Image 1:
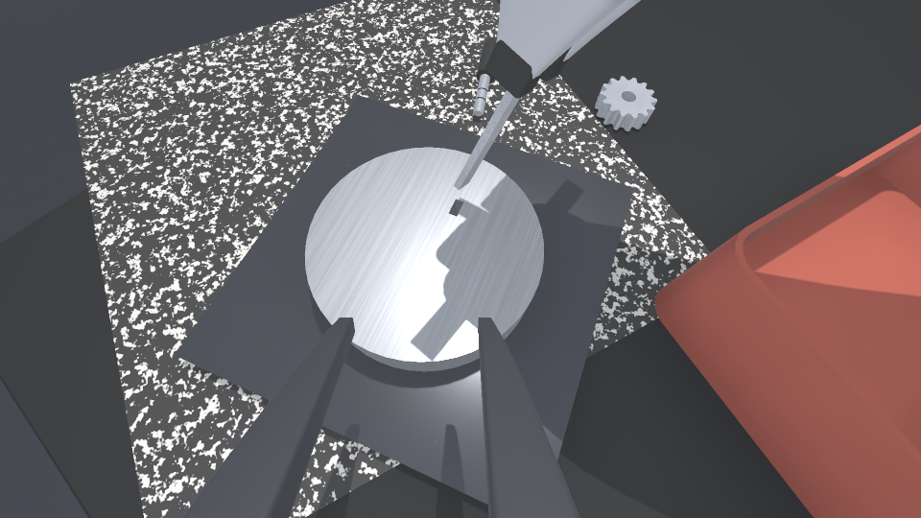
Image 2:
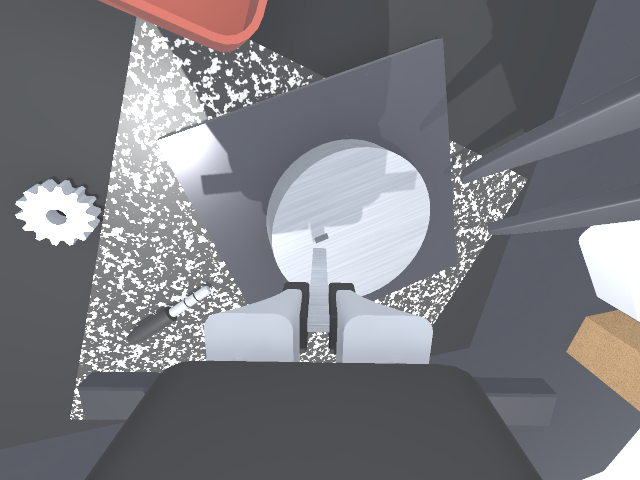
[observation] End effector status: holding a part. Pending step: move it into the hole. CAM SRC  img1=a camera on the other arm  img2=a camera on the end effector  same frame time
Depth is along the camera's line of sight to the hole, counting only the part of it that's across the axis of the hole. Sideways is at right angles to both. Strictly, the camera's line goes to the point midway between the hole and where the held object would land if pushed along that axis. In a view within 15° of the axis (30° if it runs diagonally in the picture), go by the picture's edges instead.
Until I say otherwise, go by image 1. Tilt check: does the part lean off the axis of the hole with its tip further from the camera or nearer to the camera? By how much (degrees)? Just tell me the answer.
Nearer, 6°
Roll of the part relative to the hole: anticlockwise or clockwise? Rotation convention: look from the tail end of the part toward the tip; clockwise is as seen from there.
Clockwise
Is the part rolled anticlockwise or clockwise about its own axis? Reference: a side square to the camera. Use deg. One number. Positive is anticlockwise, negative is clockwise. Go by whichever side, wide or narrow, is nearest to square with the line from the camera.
-18
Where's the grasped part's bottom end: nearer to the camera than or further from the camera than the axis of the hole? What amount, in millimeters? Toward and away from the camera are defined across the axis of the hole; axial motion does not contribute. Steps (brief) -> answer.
Image 1: tip at [461, 184], hole at [456, 207]
Image 2: tip at [319, 250], hole at [321, 238]
Let g be the gap along the axis, d the offset away from image 1's camera, and s the offset to the right in image 1
s ≈ 1.8 mm
In image 1 it looks 9.7 mm out along the axis: 0.53 g + 0.85 d - 0.01 s = 9.7
In image 2 it looks -4.6 mm across the axis (right is positive): -0.98 d - 0.17 s = -4.6
Solving: g = 11.3 mm, d = 4.4 mm
Final answer: Further, 4.4 mm
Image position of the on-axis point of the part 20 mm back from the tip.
[479, 152]
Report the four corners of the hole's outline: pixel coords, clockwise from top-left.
[455, 199], [464, 202], [456, 216], [448, 213]
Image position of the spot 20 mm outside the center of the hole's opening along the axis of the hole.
[456, 180]
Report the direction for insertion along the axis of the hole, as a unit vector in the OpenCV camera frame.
[-0.02, 0.41, 0.91]
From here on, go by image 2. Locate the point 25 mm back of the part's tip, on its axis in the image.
[319, 267]
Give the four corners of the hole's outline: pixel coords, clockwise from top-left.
[314, 238], [327, 232], [328, 238], [316, 243]
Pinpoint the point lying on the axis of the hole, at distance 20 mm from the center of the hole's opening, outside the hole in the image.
[332, 255]
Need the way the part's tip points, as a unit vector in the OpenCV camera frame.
[0.00, -0.29, 0.96]
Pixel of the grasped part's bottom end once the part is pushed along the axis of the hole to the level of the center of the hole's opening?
[314, 241]
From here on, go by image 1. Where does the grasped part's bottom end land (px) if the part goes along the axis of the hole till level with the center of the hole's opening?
[460, 199]
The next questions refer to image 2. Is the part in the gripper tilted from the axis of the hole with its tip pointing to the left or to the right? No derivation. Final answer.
Right
